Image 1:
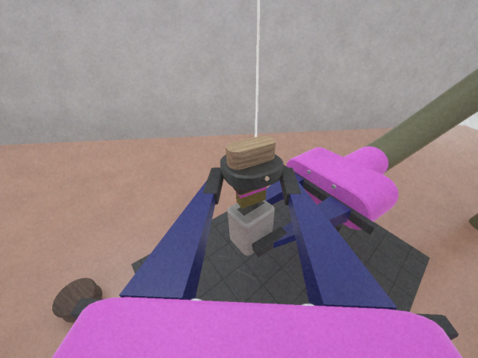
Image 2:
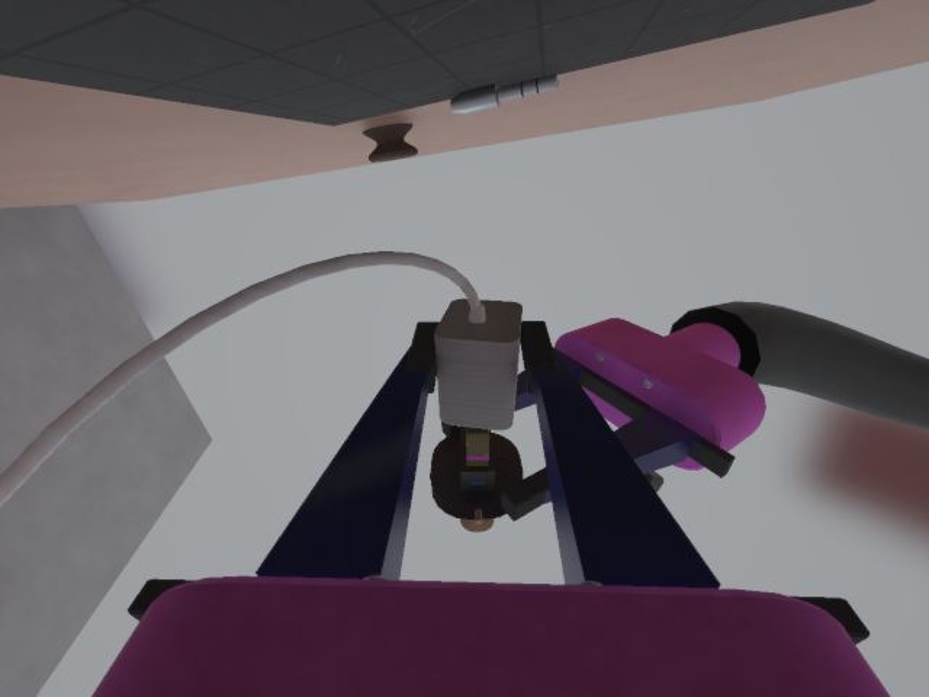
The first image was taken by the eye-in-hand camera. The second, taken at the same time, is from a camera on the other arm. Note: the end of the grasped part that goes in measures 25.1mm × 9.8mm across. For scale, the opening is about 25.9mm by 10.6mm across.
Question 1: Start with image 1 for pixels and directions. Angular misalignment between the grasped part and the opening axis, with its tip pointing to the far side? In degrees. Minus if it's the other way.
0
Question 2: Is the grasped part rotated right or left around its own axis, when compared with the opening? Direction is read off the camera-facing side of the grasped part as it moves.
Left
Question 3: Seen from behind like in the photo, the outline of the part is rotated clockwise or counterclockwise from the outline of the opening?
clockwise
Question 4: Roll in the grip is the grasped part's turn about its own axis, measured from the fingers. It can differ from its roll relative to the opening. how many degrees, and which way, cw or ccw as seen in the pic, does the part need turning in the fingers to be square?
30° cw
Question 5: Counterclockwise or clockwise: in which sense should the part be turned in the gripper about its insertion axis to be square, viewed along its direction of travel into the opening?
Clockwise
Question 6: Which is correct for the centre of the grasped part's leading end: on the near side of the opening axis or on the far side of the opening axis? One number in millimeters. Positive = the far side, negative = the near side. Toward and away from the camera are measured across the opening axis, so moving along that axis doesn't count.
-0.1
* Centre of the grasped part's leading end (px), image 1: (251, 201)
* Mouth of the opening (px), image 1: (251, 206)
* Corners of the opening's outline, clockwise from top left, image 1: (236, 209), (257, 197), (265, 202), (244, 215)
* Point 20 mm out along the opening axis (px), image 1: (251, 188)
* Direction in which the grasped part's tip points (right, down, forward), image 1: [0.04, 0.82, 0.57]
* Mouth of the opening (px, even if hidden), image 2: (476, 404)
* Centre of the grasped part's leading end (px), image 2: (476, 414)
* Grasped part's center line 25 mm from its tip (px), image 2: (476, 454)
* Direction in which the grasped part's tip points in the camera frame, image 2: [-0.01, -0.87, -0.50]
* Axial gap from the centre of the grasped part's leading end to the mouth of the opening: 5.9 mm
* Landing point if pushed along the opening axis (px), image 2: (476, 404)
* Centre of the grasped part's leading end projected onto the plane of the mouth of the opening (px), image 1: (251, 206)
